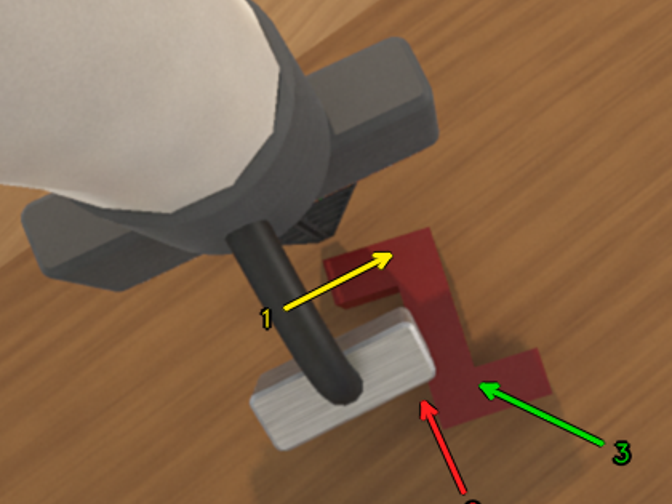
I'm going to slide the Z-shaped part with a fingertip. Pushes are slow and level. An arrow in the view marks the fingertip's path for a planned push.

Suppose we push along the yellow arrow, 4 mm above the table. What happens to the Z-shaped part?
It slides, and turns clockwise by about 25° (seen from above).
